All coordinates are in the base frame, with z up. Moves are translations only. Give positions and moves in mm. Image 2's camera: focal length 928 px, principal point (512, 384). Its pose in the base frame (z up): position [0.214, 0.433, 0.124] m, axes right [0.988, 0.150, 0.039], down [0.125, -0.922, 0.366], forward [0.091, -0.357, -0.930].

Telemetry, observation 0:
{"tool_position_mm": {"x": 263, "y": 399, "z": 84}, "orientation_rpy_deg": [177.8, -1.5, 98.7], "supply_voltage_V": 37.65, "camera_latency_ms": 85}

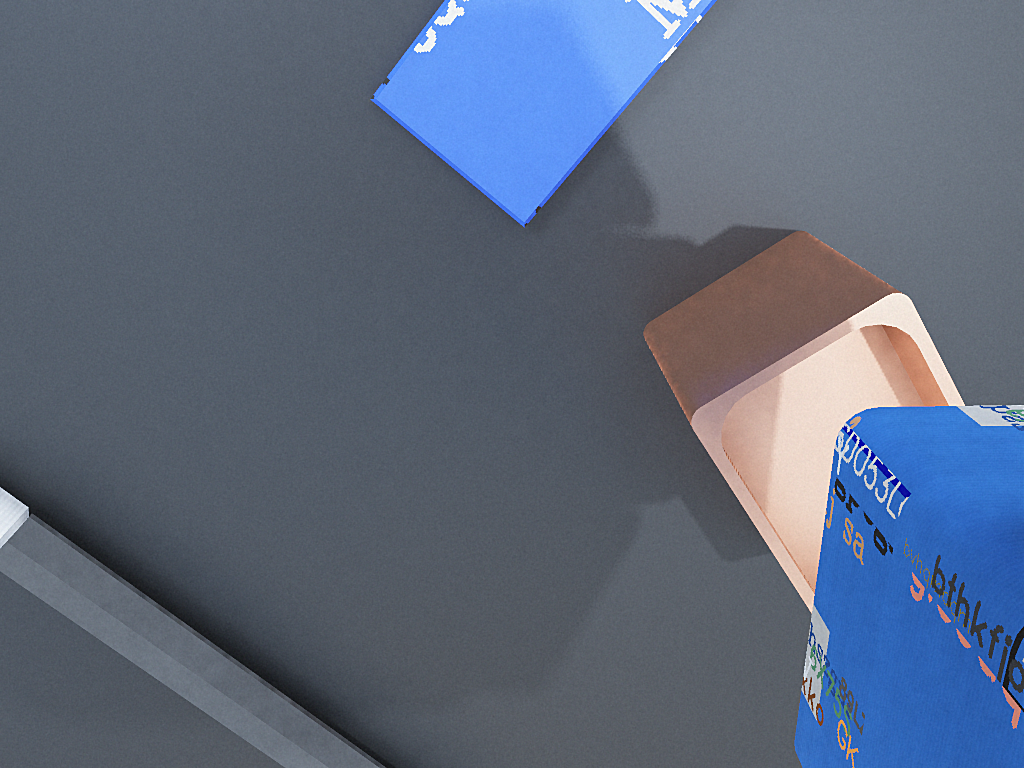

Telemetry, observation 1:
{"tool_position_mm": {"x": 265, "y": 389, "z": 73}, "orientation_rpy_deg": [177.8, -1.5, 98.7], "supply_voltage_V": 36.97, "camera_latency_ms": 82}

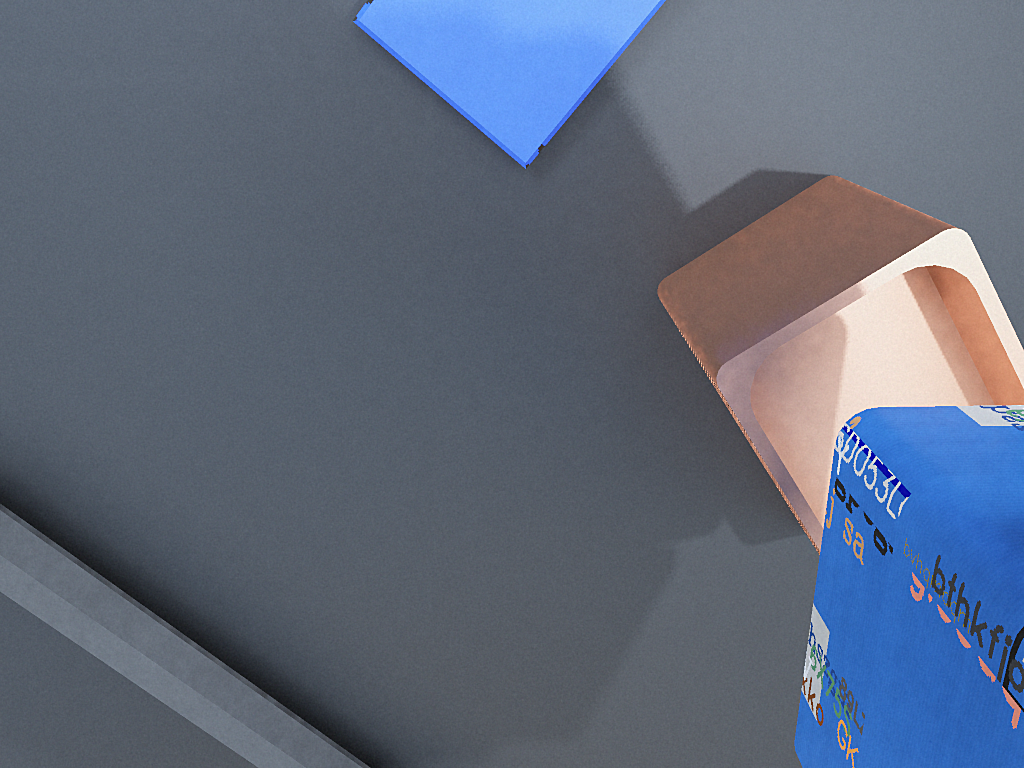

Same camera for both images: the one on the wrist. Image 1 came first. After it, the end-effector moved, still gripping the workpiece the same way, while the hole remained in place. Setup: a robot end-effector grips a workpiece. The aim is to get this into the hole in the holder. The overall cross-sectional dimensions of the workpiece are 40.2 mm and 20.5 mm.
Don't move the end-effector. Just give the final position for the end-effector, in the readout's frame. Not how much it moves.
{"x": 265, "y": 389, "z": 73}
